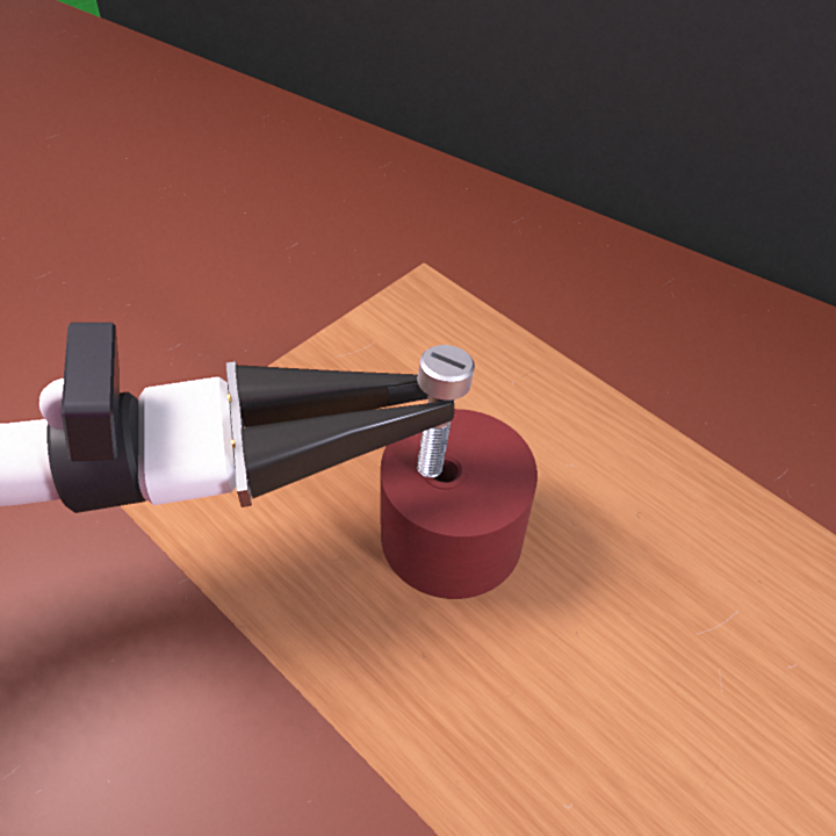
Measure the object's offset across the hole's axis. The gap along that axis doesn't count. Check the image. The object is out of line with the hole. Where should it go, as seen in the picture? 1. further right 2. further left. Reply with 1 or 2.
1
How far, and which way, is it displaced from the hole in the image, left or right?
10 mm left
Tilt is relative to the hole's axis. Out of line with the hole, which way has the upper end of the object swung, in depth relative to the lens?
Away from the lens
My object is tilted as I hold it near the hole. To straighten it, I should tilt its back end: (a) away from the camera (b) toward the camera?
b
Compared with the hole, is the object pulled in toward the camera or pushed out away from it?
Pulled in
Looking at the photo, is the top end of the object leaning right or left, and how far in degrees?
Right, 3.9°
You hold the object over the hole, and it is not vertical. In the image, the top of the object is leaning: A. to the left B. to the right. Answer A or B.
B
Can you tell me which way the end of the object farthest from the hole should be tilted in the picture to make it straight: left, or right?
Left
